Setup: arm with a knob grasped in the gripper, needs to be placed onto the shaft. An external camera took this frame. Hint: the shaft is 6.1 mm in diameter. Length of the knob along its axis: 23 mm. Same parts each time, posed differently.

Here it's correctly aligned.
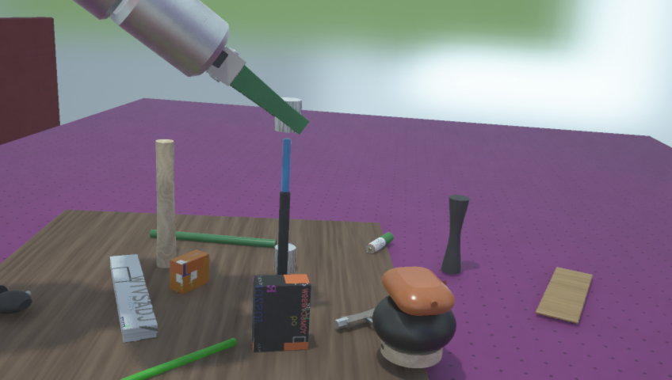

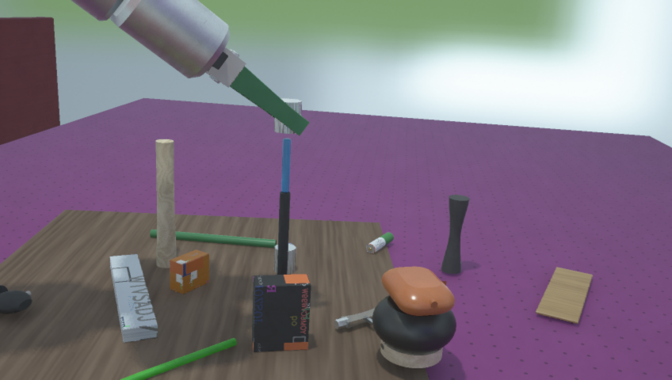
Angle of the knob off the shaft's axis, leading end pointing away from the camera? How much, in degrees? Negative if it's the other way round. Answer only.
0
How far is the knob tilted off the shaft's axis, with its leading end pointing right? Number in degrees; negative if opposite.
0
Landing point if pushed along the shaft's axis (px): (287, 138)
